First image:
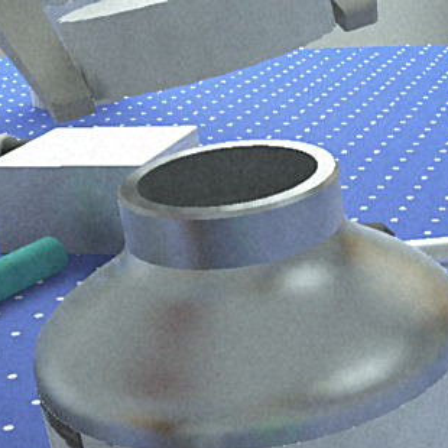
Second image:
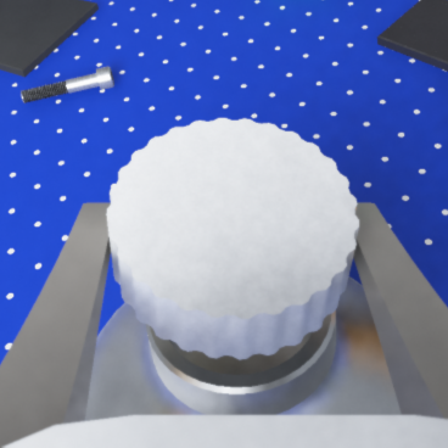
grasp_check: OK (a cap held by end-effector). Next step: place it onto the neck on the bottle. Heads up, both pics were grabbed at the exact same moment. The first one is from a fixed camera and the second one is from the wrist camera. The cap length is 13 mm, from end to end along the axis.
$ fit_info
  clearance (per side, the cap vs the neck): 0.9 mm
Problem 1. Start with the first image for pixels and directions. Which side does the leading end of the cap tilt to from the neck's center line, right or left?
Right
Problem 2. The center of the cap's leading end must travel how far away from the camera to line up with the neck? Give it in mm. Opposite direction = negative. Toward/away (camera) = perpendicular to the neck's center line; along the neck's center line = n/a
-2.7
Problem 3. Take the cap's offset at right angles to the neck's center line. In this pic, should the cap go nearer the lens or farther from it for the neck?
Nearer
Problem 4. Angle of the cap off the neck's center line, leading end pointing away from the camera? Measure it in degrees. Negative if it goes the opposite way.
-5
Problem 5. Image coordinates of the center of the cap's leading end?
(208, 58)
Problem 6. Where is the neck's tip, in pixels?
(227, 174)
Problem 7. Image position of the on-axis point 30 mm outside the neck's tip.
(203, 8)
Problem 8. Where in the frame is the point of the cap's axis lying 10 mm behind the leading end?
(192, 2)
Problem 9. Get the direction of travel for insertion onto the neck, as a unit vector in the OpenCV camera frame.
[0.10, 0.89, 0.45]
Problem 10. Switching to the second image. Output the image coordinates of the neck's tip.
(239, 305)
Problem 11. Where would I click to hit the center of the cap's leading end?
(230, 249)
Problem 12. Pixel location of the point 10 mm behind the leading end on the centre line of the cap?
(231, 217)
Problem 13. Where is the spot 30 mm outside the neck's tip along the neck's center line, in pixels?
(227, 205)
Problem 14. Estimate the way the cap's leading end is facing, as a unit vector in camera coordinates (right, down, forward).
[0.00, 0.74, 0.68]
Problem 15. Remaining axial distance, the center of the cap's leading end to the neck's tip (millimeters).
20.7 mm
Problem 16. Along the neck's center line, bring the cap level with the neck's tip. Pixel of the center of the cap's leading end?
(238, 316)
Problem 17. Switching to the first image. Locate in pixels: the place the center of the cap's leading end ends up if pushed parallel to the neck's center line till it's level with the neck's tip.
(225, 169)
